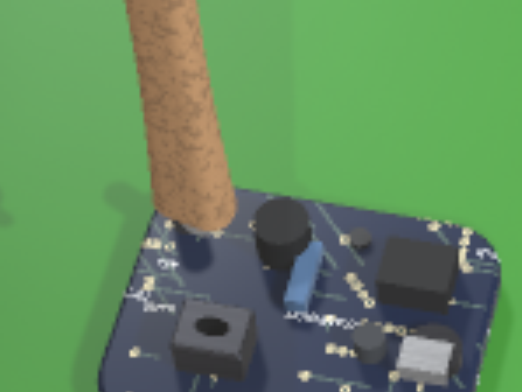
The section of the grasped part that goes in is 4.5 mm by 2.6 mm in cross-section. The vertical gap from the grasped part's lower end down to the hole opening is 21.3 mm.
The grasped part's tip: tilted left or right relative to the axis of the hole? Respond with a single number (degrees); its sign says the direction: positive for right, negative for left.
0

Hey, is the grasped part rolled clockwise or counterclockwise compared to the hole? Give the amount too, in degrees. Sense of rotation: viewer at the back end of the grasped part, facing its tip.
Can't tell exactly from this view: somewhere between 34° clockwise and 5° clockwise. A closer look or another angle would help.

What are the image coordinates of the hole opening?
[212, 326]

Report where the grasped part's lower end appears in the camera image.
[198, 226]

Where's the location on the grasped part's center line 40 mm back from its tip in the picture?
[165, 29]

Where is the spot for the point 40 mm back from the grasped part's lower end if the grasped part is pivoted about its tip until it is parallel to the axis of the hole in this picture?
[163, 29]

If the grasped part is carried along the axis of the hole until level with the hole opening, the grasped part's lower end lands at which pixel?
[215, 317]

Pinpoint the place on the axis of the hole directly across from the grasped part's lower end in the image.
[195, 236]
